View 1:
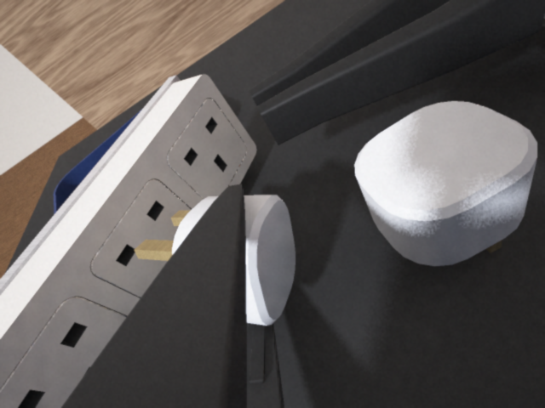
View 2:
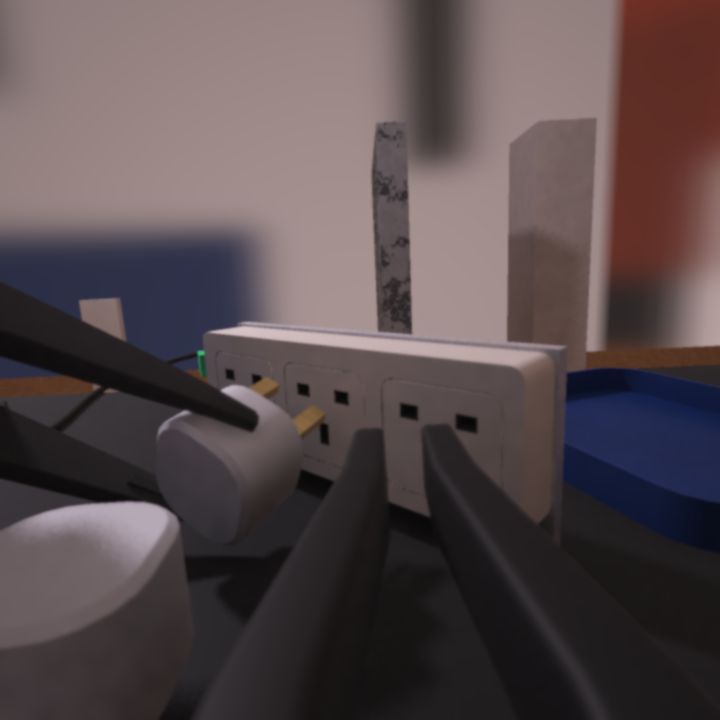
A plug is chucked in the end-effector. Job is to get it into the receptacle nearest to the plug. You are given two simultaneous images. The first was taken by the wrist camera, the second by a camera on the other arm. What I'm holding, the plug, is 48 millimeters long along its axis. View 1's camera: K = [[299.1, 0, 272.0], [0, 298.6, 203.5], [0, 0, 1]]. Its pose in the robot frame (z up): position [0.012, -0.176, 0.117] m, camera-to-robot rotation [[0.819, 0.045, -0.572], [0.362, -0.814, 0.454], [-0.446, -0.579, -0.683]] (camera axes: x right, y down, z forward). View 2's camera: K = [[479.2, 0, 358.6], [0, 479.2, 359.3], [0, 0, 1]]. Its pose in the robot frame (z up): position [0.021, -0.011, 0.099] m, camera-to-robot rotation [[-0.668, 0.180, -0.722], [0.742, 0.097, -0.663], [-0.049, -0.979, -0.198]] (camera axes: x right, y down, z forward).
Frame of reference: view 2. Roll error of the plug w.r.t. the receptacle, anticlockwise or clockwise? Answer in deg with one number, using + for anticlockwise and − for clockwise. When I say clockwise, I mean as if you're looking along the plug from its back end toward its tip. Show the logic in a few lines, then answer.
Across its tip, its midline runs from [263, 399] to [320, 435]
Matched to the receptacle, that would run from [263, 413] to [320, 421]
So it's rolled about 27° clockwise
Answer: -27
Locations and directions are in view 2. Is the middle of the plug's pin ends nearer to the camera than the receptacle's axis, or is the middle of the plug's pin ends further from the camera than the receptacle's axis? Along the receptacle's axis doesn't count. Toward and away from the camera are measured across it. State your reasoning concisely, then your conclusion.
View 2: tip at [291, 417], receptacle at [323, 416]
View 1: tip at [167, 251], receptacle at [157, 243]
Let g be the gap along the axis, d the offset away from view 2's camera, and s the offset downward in view 2
s ≈ -3.9 mm
In view 2 it looks 11.7 mm out along the axis: 0.76 g + 0.64 d + 0.01 s = 11.7
In view 1 it looks 2.6 mm across the axis (down is positive): 1.0 d - 0.06 s = 2.6
Solving: g = 13.5 mm, d = 2.4 mm
Answer: further
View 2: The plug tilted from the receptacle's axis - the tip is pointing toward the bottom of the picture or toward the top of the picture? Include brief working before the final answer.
Tip at [291, 417]
30 mm back along its center line: [237, 457]
If it were straight, that would be at [223, 440]
The difference has a component of 20.2 px toward the bottom of the picture
At about 2.95 px/mm, that's 20.2 / 2.95 = 6.8 mm
Its back end leans asin(6.8 / 30) = 13° that way, so its tip points toward the top of the picture
Answer: up
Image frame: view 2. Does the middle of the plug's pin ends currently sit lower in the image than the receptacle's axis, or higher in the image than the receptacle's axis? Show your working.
Tip at [291, 417], receptacle at [323, 416]
Gap along the axis ≈ 13.3 mm
Pushed straight in, it lands at [316, 408]
Its miss has a component of 9.6 px toward the top of the picture
Scale that way ≈ 2.47 px/mm
Offset = 9.6 / 2.47 = 3.9 mm
Answer: higher
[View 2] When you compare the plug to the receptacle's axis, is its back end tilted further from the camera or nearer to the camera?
nearer
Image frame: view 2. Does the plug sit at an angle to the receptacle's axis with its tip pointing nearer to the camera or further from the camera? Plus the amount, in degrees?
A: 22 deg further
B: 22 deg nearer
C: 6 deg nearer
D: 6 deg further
D
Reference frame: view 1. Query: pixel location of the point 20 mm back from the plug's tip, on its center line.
[209, 254]
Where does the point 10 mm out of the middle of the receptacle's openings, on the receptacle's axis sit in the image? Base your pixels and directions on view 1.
[171, 245]
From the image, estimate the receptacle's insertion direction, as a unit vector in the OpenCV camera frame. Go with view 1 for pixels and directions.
[-0.82, -0.04, 0.57]
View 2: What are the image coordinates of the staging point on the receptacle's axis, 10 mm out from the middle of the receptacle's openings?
[304, 423]
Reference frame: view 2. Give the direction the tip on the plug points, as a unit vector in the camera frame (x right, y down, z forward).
[0.50, -0.36, 0.79]
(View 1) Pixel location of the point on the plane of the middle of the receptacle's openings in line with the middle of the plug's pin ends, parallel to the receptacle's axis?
[148, 247]
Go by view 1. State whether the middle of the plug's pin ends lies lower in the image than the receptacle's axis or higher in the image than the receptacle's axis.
lower
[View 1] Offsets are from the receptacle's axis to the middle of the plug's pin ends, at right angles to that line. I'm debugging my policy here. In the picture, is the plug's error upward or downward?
Downward
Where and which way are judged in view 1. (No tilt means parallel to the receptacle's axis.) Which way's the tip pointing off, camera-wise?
Toward the camera.
